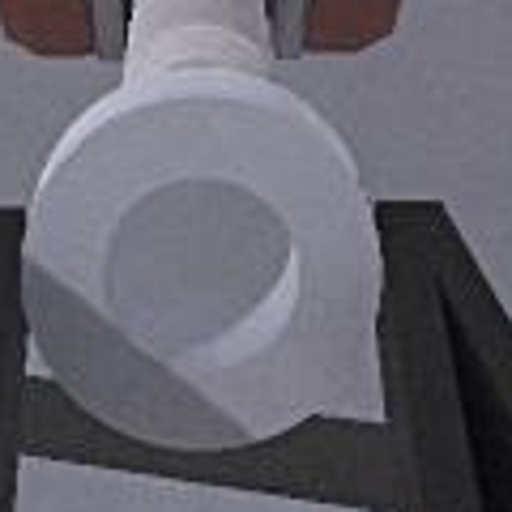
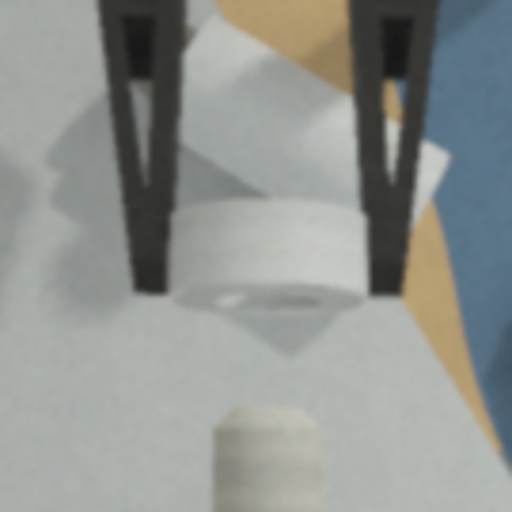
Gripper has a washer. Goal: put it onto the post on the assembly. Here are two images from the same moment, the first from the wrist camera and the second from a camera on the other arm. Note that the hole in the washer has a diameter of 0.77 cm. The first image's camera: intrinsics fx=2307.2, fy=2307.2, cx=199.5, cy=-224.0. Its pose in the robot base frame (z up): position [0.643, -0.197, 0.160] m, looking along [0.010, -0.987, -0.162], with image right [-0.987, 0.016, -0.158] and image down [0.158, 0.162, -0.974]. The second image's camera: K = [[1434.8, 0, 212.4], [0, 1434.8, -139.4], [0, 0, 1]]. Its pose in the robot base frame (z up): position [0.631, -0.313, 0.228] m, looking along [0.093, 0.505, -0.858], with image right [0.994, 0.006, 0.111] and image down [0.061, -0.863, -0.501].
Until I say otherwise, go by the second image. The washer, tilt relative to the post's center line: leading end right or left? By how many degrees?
0 degrees
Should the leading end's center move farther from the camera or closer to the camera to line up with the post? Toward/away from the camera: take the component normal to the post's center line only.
closer
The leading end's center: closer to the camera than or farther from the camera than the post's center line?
farther
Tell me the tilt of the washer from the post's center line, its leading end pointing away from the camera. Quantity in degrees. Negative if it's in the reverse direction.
0
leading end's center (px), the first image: (200, 234)
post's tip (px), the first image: (199, 108)
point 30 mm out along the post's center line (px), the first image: (201, 313)
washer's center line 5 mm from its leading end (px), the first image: (201, 268)
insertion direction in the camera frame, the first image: [0.00, -0.07, 1.00]
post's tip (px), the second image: (267, 409)
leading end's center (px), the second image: (267, 302)
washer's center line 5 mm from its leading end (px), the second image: (267, 230)
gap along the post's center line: 7.4 mm
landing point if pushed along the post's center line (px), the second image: (268, 414)
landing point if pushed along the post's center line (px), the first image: (200, 189)
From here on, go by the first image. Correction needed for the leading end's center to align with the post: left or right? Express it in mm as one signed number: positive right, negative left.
0.0
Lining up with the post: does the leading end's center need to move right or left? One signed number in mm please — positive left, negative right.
0.0
